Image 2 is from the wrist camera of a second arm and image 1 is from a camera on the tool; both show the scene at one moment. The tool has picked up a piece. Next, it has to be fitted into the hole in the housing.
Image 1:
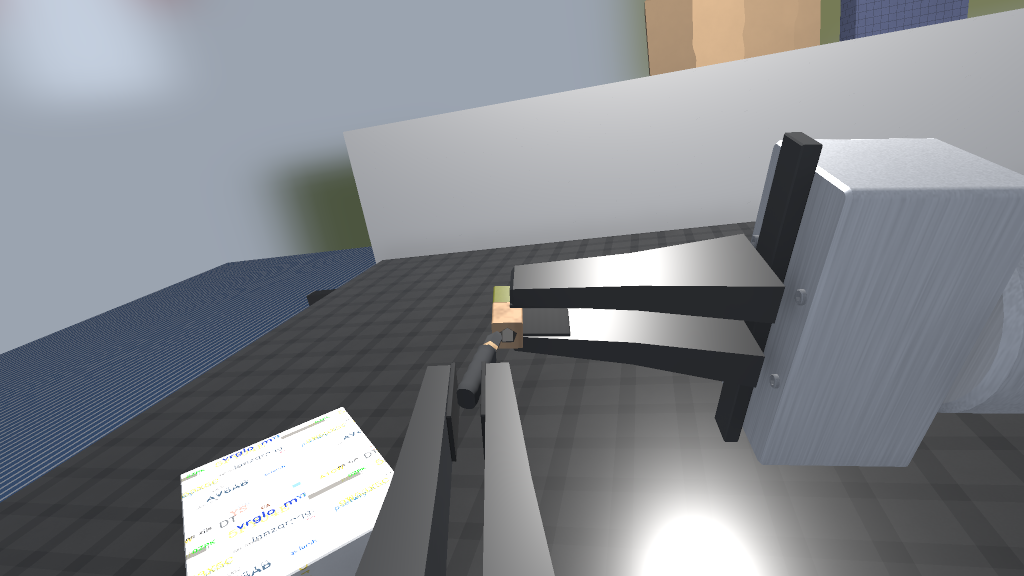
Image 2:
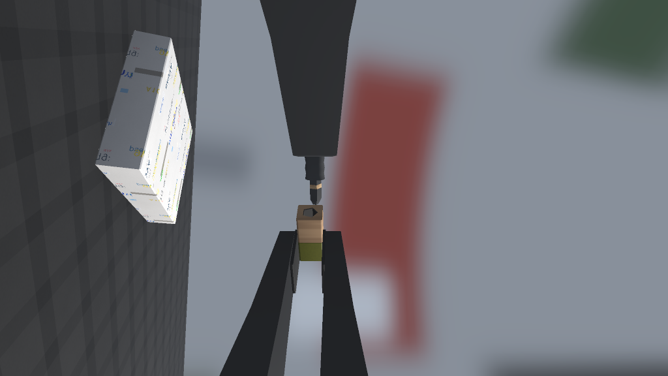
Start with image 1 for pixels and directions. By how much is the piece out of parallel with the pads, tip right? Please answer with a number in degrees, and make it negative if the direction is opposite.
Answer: 17

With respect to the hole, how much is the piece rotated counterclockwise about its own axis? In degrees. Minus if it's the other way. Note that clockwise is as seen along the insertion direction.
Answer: 0

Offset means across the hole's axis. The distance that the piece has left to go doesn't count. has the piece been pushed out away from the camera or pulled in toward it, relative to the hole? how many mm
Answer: pulled in toward the camera, 2 mm

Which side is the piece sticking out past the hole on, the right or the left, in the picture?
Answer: left

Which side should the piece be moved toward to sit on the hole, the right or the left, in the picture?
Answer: right

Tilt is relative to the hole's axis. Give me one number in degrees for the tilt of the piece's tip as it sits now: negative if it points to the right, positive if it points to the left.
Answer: -15°

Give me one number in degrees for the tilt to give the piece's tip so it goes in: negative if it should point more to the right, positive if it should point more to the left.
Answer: +15°
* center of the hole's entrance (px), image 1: [507, 335]
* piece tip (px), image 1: [497, 334]
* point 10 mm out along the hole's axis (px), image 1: [507, 354]
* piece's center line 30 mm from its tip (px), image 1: [467, 394]
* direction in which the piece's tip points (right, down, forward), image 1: [0.26, -0.50, 0.83]
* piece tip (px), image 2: [315, 203]
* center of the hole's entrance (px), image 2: [309, 212]
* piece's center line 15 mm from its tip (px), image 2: [314, 170]
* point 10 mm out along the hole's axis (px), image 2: [308, 193]
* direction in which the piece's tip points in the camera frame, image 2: [0.00, 0.94, 0.33]
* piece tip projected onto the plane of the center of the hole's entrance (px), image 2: [315, 207]
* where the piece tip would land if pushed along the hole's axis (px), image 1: [497, 330]
